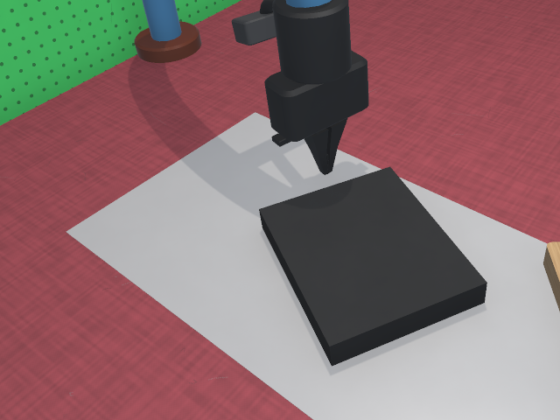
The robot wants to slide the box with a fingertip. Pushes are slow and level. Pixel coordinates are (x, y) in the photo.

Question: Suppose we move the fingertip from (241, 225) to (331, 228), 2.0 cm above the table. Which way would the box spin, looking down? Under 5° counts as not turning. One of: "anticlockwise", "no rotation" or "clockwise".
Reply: clockwise
